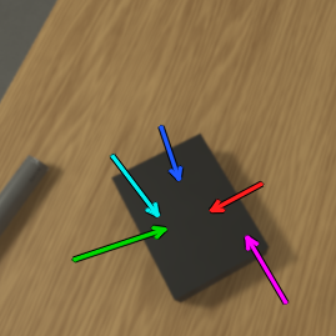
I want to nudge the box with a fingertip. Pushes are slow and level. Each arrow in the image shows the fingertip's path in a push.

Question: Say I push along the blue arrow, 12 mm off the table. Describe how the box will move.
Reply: It slides along with almost no turn.
